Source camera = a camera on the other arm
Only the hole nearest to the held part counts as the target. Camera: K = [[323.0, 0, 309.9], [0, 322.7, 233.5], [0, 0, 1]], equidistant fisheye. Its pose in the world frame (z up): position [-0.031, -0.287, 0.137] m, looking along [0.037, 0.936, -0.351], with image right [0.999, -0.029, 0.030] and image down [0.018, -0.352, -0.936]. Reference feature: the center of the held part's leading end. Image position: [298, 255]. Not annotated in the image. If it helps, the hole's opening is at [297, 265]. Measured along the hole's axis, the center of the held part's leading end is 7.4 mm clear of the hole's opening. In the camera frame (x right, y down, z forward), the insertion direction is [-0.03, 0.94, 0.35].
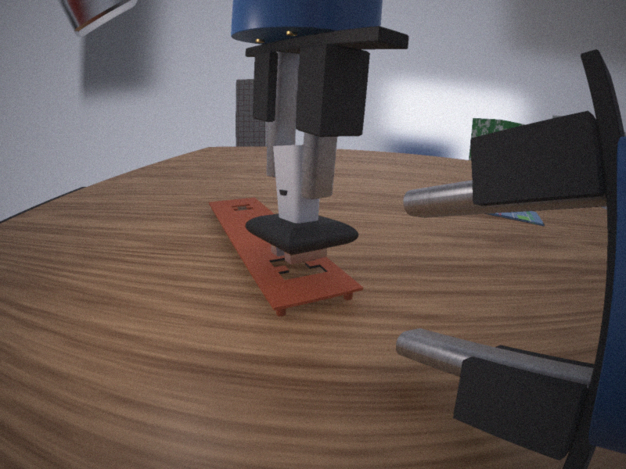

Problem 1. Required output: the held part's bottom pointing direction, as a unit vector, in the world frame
[0.03, -0.10, -0.99]
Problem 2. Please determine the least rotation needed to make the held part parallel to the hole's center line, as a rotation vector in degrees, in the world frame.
[6, 2, 0]
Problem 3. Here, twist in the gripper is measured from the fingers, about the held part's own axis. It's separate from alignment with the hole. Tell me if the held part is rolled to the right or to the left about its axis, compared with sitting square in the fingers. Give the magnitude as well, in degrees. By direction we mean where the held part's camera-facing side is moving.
0.3° left
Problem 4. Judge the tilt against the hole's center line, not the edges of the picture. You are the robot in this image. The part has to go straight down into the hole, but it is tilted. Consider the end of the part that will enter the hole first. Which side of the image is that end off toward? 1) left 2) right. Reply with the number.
2
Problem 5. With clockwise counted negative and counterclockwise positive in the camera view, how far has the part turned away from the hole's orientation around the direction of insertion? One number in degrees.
+7.4°
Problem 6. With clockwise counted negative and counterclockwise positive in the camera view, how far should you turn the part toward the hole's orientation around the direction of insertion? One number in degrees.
-7.4°
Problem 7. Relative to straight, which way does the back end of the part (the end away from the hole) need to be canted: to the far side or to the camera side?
Camera side
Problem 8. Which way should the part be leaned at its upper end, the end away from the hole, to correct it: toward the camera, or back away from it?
Toward the camera
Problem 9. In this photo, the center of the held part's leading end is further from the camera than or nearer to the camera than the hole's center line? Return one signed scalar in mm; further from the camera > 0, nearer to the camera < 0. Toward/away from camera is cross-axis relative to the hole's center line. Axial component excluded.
-1
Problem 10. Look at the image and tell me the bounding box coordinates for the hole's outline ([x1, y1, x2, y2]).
[270, 254, 325, 279]
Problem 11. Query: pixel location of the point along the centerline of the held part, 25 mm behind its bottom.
[298, 212]
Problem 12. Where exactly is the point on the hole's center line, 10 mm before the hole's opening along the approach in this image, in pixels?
[297, 250]
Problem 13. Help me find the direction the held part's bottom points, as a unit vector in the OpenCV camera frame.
[0.00, 0.97, 0.25]
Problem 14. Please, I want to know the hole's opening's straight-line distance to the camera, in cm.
19.0 cm
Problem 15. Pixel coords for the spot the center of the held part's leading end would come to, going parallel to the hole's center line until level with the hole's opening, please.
[298, 266]
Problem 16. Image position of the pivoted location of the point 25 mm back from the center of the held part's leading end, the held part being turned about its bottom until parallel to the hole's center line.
[299, 213]
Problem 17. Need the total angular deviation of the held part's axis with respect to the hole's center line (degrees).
6.2
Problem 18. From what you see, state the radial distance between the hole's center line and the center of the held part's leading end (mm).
2
